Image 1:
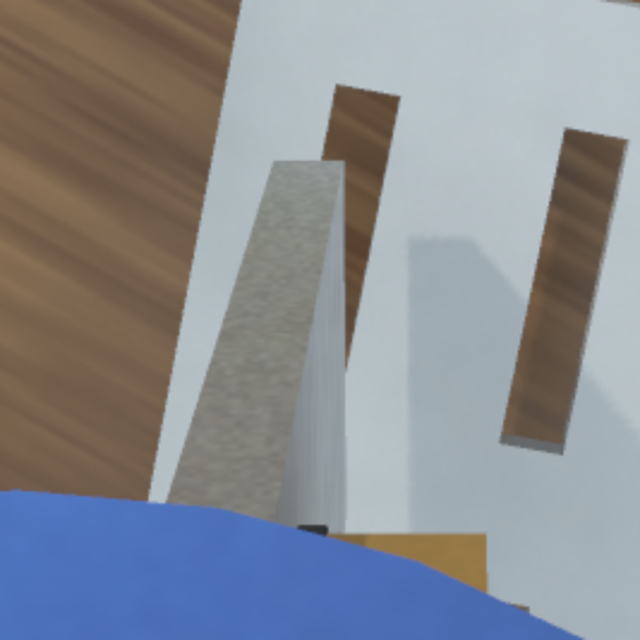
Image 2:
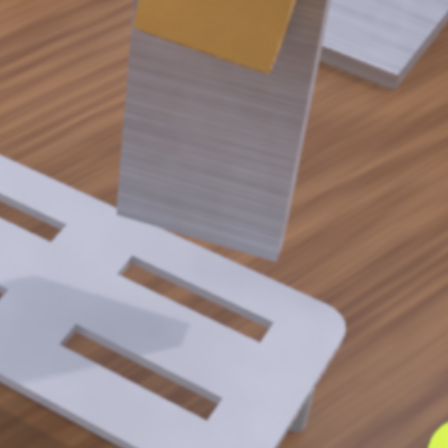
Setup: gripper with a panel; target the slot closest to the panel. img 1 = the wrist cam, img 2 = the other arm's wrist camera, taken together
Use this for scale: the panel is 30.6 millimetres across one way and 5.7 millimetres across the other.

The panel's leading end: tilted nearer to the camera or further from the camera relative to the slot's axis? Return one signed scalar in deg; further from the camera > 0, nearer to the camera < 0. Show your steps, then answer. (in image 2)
If it were straight, the panel would be seen about 45° from end-on
It's seen about 45° from end-on
Its tail end leans 45 - 45 = 0°
So: 0

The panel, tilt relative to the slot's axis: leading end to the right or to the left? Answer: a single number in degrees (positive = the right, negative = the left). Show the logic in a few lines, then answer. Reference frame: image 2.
Leading end at [199, 228]
30 mm back along its center line: [215, 106]
If it were straight, that would be at [215, 106]
The difference has a component of 0.0 px to the right
At about 5.89 px/mm, that's 0.0 / 5.89 = 0.0 mm
Its tail end leans asin(0.0 / 30) = 0° that way
So: 0

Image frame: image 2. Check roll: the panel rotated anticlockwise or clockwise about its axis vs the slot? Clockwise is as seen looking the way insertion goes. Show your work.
Across its leading end, its midline runs from [120, 205] to [279, 251]
Matched to the slot, that would run from [127, 196] to [274, 262]
So it's rolled about 11° anticlockwise
So: Anticlockwise

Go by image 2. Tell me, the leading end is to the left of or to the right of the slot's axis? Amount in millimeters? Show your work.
Leading end at [199, 228], slot at [194, 297]
Gap along the axis ≈ 17.6 mm
Pushed straight in, it lands at [190, 292]
Its miss has a component of 4.5 px to the left
Scale that way ≈ 5.23 px/mm
Offset = 4.5 / 5.23 = 0.9 mm
So: 0.9 mm left

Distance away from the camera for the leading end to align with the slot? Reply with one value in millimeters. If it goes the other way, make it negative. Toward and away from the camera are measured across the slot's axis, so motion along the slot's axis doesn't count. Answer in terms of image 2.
-1.3

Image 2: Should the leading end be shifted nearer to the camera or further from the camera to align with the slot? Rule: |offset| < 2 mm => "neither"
neither

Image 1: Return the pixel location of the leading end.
[310, 338]

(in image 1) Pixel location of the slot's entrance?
[336, 250]

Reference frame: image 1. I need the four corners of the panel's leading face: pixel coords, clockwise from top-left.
[273, 159], [343, 159], [346, 514], [278, 514]

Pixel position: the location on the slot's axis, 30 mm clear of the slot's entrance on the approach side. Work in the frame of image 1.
[312, 390]

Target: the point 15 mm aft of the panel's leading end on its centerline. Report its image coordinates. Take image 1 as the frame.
[295, 419]

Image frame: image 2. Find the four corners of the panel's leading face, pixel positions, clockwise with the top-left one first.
[125, 196], [283, 241], [276, 262], [116, 215]

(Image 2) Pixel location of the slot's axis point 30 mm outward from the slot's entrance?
[209, 185]

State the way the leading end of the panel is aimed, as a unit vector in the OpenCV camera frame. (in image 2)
[0.00, 0.77, 0.64]

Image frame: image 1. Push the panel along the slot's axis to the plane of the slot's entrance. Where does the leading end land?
[325, 261]

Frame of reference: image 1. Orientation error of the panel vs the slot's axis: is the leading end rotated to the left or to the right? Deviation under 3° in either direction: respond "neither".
neither

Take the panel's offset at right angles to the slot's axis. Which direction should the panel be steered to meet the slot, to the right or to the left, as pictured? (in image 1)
It should be steered to the right.
